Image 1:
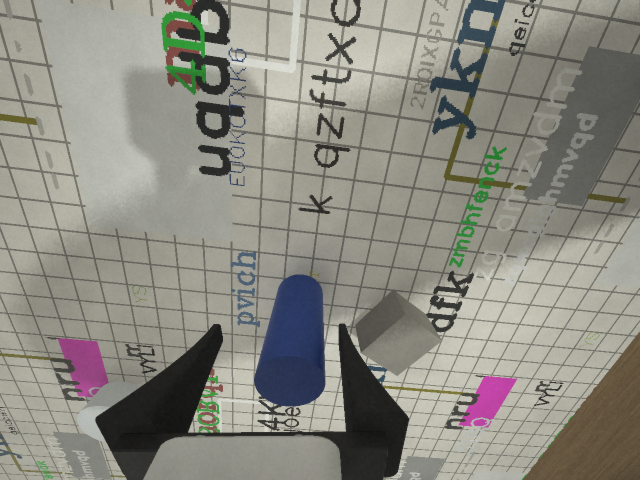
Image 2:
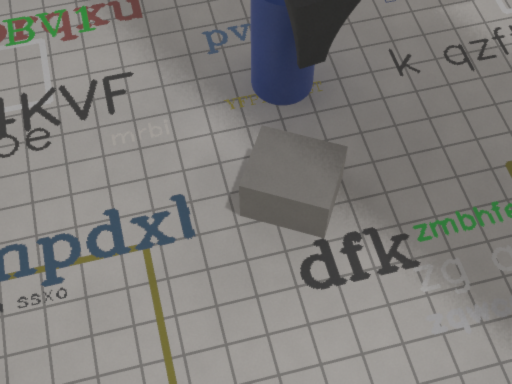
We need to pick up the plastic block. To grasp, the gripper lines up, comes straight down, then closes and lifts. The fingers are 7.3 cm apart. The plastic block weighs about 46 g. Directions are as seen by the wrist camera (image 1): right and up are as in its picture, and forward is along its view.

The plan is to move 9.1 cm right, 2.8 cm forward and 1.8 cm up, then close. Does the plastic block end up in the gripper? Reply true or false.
false
